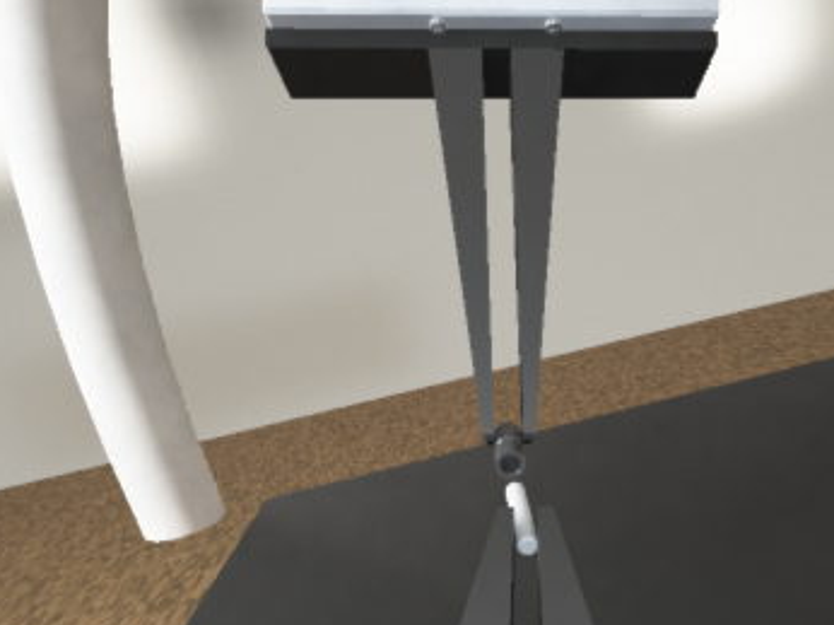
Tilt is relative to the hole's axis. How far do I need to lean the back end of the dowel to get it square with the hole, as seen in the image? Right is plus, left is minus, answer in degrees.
-3.5°

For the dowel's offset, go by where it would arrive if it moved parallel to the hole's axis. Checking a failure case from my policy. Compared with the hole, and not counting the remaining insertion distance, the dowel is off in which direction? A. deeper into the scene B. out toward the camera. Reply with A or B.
B

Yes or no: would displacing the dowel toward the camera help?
No
